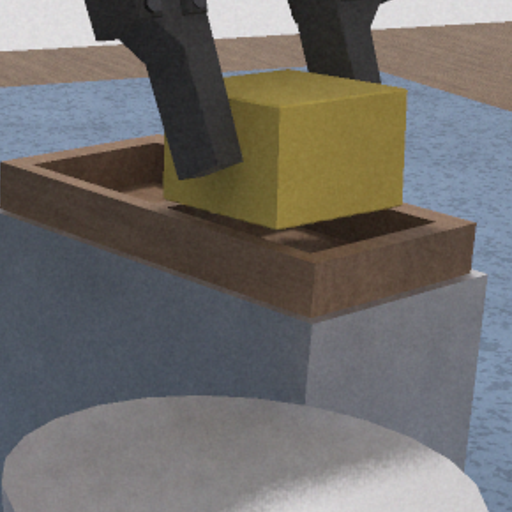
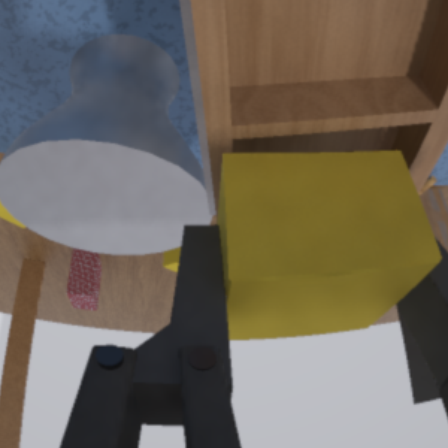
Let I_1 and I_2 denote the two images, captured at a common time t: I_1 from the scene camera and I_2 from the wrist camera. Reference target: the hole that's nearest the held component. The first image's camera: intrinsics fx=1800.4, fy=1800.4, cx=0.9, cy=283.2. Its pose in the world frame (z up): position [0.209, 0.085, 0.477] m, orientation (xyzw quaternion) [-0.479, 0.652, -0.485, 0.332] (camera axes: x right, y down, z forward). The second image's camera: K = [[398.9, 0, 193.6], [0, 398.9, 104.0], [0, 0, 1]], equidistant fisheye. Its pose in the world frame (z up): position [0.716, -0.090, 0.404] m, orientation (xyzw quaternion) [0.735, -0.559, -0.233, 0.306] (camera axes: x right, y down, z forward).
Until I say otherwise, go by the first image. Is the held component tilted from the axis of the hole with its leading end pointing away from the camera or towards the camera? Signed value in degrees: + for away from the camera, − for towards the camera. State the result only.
-2
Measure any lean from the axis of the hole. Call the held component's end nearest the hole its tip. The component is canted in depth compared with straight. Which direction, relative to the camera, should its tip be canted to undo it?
Away from the camera
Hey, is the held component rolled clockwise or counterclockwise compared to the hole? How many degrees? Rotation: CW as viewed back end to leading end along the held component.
Clockwise, 6°
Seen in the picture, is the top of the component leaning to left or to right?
left
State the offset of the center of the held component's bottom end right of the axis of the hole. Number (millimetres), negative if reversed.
-5
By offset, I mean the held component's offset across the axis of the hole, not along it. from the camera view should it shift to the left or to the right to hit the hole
to the right
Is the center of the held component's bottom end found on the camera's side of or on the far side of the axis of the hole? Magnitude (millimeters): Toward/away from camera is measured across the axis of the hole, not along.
Camera's side, 6 mm
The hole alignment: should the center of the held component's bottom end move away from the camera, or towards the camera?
Away
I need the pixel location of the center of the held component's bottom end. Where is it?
(281, 203)
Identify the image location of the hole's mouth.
(300, 214)
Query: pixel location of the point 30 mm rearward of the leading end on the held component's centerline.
(284, 94)
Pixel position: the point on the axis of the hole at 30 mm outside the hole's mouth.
(309, 108)
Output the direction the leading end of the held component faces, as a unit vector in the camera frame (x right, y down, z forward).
[0.01, 0.96, 0.26]
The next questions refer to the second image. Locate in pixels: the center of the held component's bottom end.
(298, 204)
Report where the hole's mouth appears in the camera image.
(323, 189)
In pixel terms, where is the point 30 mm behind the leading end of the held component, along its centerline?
(315, 304)
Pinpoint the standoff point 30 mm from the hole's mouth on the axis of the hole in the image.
(342, 286)
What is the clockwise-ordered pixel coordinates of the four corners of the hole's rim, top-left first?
(231, 139), (432, 122), (381, 221), (235, 236)
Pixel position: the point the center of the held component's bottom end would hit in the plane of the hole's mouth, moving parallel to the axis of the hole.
(296, 191)
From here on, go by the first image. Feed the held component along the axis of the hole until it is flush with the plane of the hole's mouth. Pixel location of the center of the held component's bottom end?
(280, 218)
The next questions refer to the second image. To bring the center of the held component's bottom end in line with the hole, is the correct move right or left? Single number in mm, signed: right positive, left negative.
8
